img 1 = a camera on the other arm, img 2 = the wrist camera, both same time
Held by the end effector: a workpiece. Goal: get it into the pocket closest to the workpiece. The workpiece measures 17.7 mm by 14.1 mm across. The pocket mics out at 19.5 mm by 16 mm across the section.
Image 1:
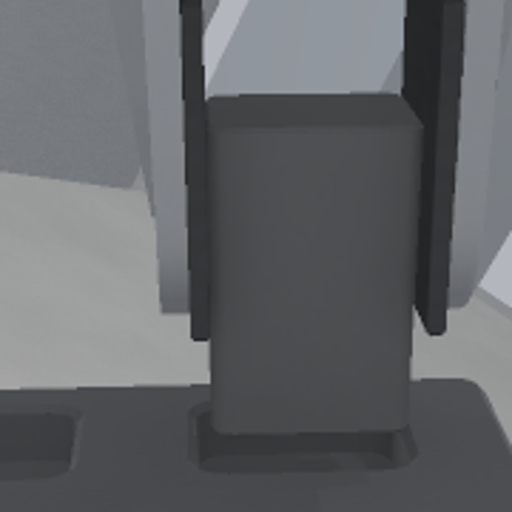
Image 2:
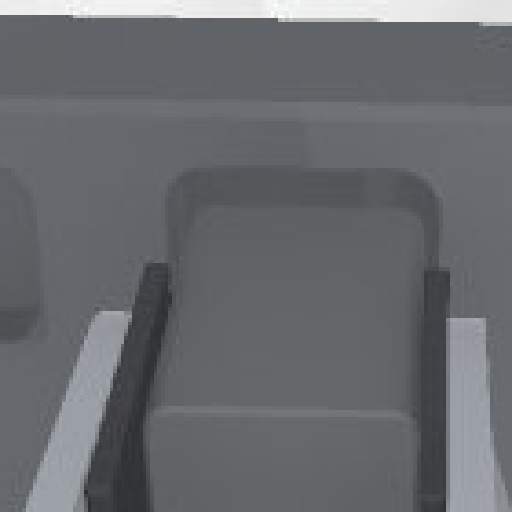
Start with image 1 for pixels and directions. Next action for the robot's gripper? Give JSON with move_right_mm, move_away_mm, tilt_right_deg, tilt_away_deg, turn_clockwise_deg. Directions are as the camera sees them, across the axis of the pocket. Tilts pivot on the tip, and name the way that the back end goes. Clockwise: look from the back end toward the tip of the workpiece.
{"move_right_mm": -0.6, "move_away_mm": 0.0, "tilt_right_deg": 0, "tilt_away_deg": 0, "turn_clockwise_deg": 0}
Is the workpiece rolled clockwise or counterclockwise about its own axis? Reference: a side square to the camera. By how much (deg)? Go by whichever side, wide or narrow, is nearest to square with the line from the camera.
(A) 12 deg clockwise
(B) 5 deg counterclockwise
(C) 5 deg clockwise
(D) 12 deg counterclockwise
B
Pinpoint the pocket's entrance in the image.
(299, 432)
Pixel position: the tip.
(306, 405)
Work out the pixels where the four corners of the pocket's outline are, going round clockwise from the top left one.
(194, 402), (392, 397), (415, 465), (196, 471)
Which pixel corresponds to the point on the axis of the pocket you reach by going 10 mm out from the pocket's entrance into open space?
(300, 330)
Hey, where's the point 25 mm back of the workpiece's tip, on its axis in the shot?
(309, 129)
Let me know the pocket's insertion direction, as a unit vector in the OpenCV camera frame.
[0.01, 0.86, 0.50]
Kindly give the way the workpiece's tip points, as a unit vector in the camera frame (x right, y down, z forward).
[0.00, 0.86, 0.50]
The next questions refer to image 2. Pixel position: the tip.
(309, 285)
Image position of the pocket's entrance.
(304, 267)
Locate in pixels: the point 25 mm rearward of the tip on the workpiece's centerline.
(285, 485)
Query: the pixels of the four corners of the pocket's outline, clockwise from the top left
(171, 173), (431, 178), (428, 355), (184, 351)
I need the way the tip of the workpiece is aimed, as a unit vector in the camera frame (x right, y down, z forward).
[0.02, -0.57, 0.82]
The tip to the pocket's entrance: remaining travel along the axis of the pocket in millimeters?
3 mm
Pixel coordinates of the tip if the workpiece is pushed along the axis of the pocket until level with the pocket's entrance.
(311, 267)
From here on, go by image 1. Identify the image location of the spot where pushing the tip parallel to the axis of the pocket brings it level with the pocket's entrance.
(305, 432)
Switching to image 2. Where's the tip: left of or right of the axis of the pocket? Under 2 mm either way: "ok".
ok
